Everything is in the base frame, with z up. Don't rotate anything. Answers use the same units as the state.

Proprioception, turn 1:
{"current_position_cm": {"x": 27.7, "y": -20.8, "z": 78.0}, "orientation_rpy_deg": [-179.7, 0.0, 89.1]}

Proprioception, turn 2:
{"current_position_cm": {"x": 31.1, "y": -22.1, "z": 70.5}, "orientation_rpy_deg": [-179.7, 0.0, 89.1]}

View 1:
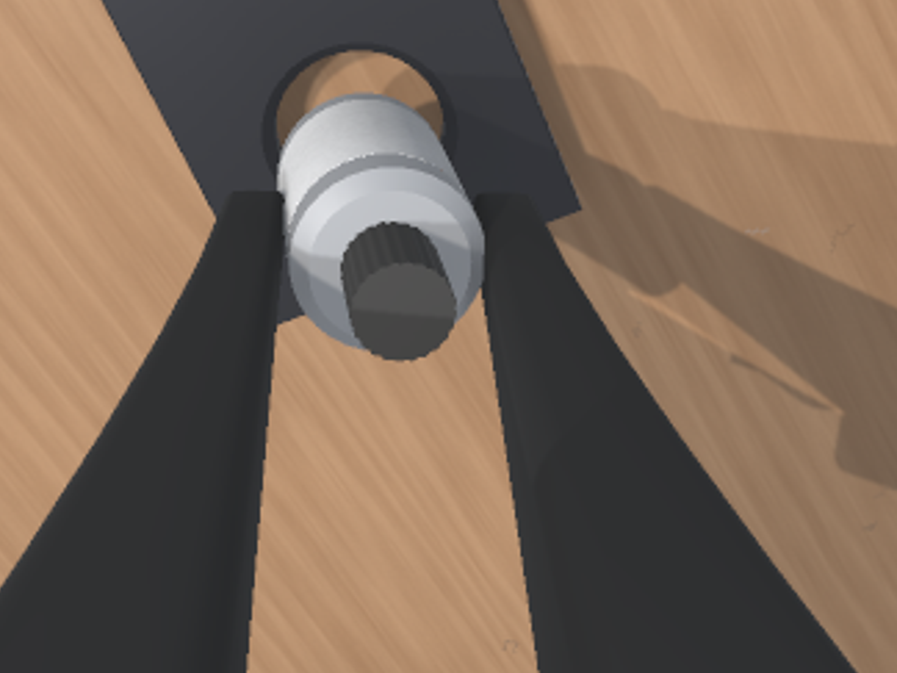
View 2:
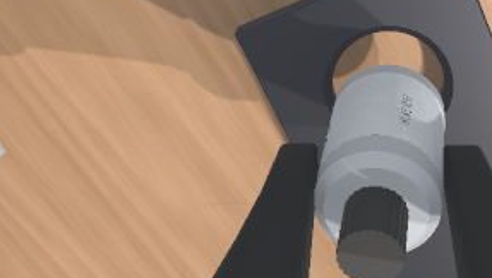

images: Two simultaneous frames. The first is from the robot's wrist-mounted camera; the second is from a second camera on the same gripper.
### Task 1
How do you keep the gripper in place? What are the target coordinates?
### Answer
{"x": 31.1, "y": -22.1, "z": 70.5}
